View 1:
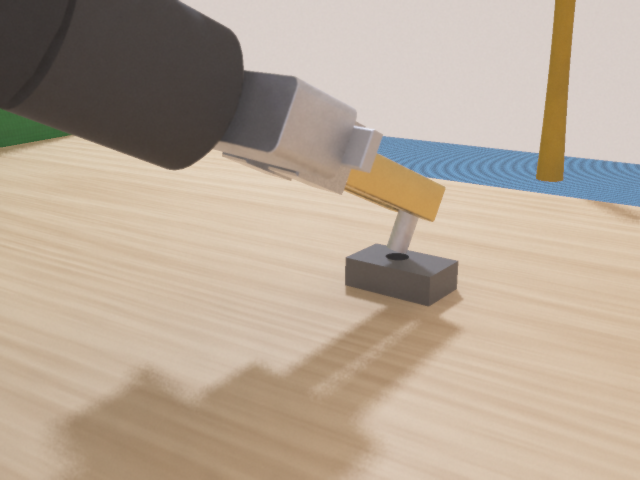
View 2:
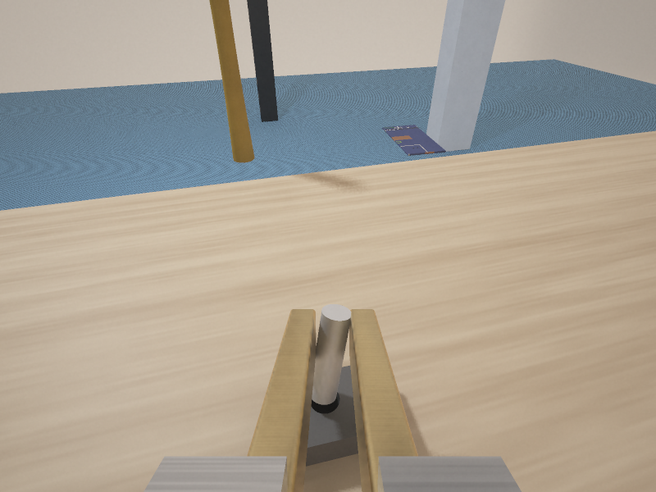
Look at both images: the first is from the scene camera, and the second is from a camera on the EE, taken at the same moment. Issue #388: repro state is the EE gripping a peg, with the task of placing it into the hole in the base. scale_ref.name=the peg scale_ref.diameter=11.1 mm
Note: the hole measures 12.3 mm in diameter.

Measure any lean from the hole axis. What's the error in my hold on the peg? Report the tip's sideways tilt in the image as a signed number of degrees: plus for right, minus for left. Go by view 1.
-17°
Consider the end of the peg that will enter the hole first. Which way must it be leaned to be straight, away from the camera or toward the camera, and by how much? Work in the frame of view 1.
Away from the camera, 6°
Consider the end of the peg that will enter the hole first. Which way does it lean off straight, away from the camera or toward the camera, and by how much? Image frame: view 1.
Toward the camera, 6°
